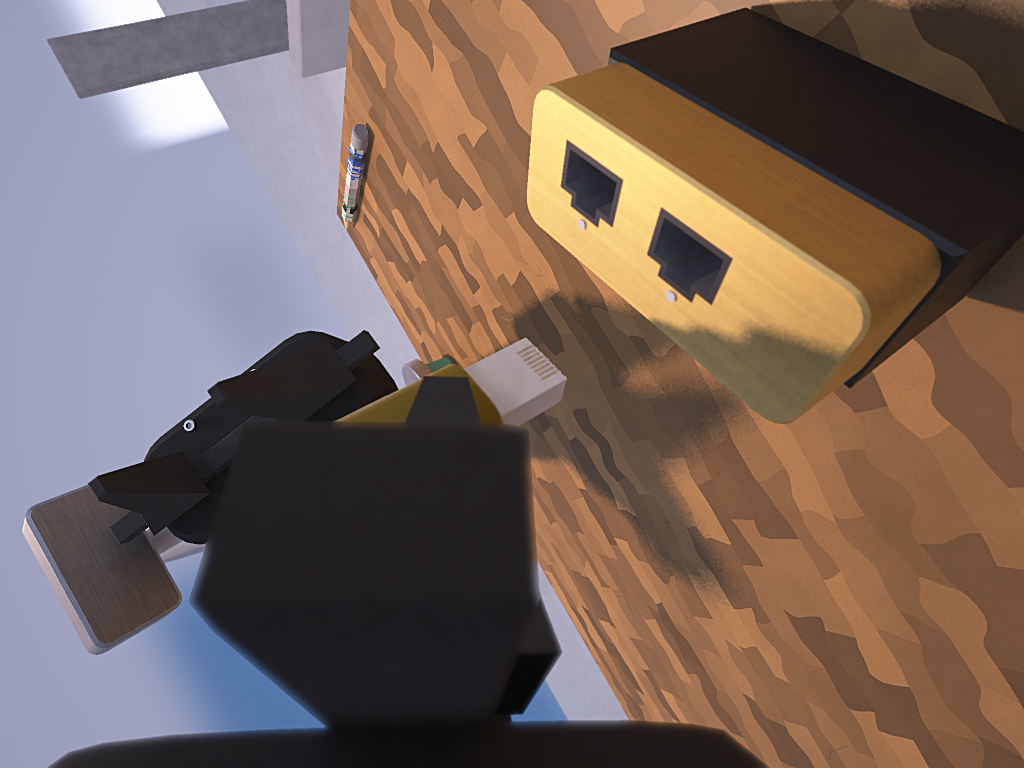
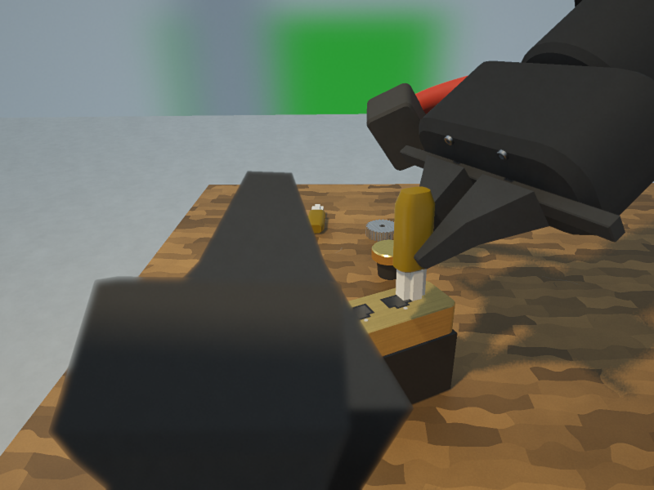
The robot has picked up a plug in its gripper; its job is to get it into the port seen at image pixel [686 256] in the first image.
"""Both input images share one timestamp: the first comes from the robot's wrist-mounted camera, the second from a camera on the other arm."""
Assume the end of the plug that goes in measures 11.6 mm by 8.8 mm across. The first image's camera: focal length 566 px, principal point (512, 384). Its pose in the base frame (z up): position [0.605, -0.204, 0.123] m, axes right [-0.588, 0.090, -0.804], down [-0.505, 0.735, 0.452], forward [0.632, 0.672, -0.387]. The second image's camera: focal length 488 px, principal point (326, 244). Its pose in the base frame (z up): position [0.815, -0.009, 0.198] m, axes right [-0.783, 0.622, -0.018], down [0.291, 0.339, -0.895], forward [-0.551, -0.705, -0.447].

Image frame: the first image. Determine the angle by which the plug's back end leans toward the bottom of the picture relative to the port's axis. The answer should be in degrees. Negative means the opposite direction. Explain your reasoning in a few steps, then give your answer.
Leading end at (544, 368)
10 mm back along its center line: (500, 392)
If it were straight, that would be at (499, 393)
The difference has a component of 0.7 px toward the top of the picture
At about 5.69 px/mm, that's 0.7 / 5.69 = 0.1 mm
Its back end leans asin(0.1 / 10) = 1° that way, so its leading end points toward the bottom of the picture
Answer: -1
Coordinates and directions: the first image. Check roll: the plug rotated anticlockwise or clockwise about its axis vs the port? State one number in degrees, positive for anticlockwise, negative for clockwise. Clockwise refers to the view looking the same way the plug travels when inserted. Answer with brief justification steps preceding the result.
Across its leading end, its midline runs from (524, 348) to (564, 389)
Matched to the port, that would run from (524, 349) to (564, 389)
So it's rolled about 0°
Answer: 0
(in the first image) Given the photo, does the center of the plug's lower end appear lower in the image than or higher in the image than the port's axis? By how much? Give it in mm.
5.0 mm lower
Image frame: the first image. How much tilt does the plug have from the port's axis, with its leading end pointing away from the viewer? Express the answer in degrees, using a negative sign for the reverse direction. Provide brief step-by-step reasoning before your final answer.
If it were straight, the plug would be seen about 64° from end-on
It's seen about 61° from end-on
Its back end leans 64 - 61 = 3° toward the viewer, so its leading end points away from the viewer
Answer: +3
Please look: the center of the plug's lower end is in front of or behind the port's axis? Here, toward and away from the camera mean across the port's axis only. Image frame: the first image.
behind
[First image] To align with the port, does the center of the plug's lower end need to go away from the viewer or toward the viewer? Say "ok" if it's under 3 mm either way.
toward
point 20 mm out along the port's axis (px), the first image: (590, 307)
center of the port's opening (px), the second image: (396, 300)
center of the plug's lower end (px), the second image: (410, 294)
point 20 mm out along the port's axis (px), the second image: (398, 267)
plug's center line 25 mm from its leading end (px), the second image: (412, 245)
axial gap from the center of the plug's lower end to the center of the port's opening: 19.0 mm
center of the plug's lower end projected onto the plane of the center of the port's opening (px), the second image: (408, 328)
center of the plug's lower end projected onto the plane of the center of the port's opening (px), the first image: (620, 325)
